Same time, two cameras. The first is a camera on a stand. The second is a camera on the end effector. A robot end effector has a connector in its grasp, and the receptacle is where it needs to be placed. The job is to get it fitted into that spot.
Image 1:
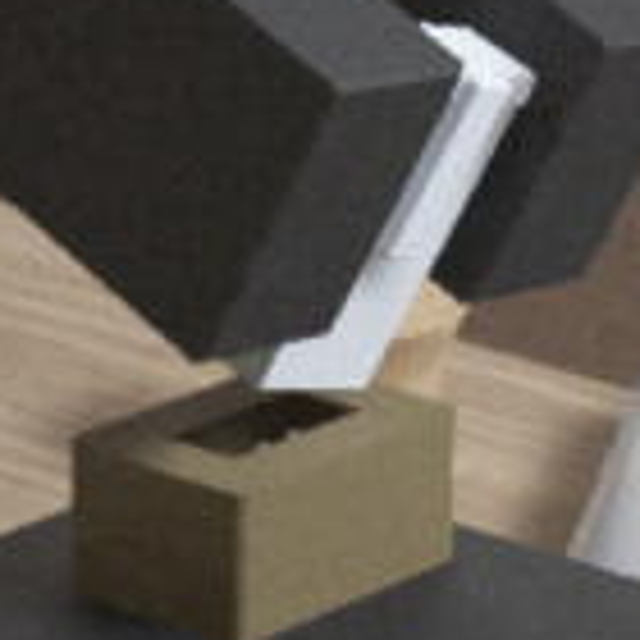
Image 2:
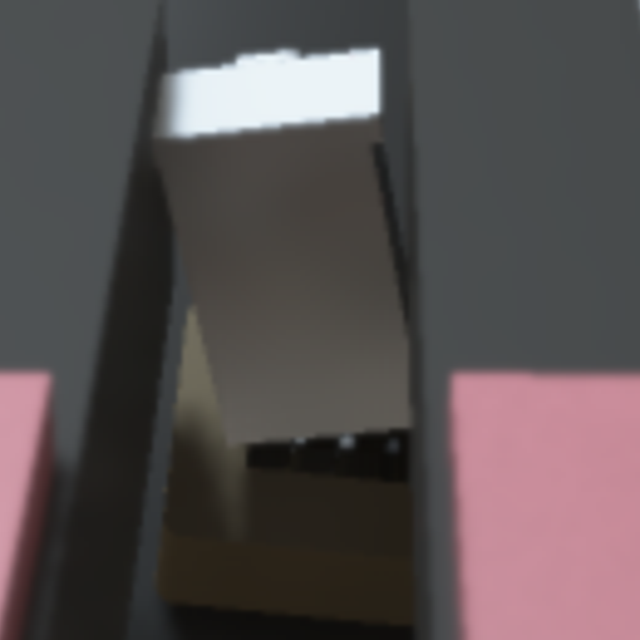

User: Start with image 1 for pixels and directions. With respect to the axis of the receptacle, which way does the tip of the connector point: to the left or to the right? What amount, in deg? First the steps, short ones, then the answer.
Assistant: Tip at [282, 369]
20 mm back along its center line: [423, 101]
If it were straight, that would be at [287, 70]
The difference has a component of 137.0 px to the right
At about 15.83 px/mm, that's 137.0 / 15.83 = 8.7 mm
Its top leans asin(8.7 / 20) = 26° that way, so its tip points to the left
Answer: Left, 26°
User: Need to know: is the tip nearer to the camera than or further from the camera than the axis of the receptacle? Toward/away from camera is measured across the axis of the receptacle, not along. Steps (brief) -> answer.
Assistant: Image 1: tip at [282, 369], receptacle at [264, 423]
Image 2: tip at [328, 405], receptacle at [349, 430]
Let g be the gap along the axis, d the offset away from image 1's camera, and s the offset to the right in image 1
s ≈ 1.1 mm
In image 1 it looks 3.5 mm out along the axis: 0.94 g + 0.34 d = 3.5
In image 2 it looks 1.0 mm out along the axis: 0.43 g - 0.72 d + 0.55 s = 1.0
Solving: g = 3.2 mm, d = 1.4 mm
Answer: Further
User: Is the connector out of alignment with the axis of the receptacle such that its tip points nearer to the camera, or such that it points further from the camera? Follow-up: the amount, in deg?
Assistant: 0°
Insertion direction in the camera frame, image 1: [0.04, 0.89, 0.45]
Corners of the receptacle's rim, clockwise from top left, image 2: [254, 374], [450, 395], [448, 487], [245, 467]
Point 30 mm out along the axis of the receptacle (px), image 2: [416, 180]
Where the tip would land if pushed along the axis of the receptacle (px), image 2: [322, 429]
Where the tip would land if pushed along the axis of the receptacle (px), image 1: [281, 416]
